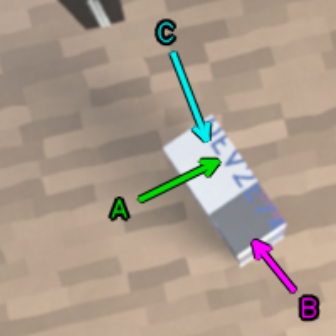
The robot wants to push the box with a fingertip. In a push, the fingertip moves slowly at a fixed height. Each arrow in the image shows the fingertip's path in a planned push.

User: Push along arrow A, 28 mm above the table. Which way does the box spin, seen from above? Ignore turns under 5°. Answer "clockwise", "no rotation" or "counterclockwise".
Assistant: clockwise
